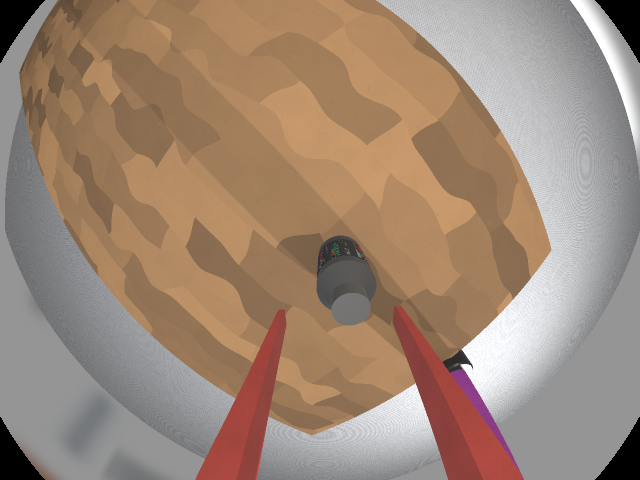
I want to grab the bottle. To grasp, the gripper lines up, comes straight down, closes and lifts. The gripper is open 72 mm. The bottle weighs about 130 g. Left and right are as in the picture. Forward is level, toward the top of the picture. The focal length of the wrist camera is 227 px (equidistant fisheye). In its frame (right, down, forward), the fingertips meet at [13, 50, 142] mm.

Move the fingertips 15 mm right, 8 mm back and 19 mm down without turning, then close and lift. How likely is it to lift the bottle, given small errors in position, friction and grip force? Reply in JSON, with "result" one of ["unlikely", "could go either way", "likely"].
{"result": "likely"}

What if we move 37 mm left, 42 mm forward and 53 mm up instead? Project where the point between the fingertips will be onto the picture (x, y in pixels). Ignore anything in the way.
[254, 303]

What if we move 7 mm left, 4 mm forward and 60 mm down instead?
[328, 273]
